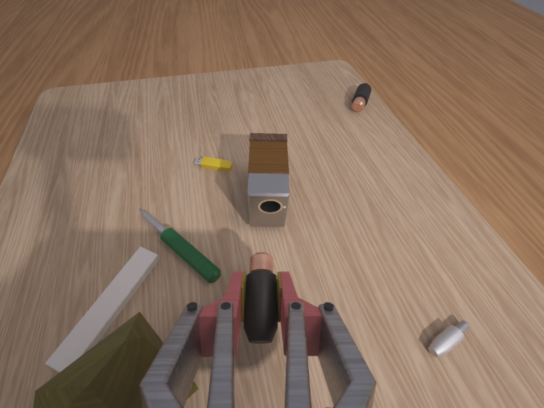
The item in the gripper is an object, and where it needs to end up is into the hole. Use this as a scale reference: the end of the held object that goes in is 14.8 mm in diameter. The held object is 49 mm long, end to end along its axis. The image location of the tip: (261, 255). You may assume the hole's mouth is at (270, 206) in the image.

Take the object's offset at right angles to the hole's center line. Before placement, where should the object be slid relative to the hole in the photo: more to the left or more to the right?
It should be slid more to the right.
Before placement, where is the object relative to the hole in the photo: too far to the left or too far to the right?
It's too far to the left.
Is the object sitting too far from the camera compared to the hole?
No
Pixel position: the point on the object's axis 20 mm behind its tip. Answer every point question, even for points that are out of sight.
(261, 286)
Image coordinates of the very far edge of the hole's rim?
(270, 212)
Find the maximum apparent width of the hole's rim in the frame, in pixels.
21
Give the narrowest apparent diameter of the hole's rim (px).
12
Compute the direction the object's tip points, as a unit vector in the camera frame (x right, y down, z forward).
[-0.01, -0.82, 0.58]
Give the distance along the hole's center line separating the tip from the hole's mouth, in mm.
40.9
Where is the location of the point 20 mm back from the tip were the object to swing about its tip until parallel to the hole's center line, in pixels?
(261, 286)
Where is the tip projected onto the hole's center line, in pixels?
(270, 258)
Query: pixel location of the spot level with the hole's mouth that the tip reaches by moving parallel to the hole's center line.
(262, 203)
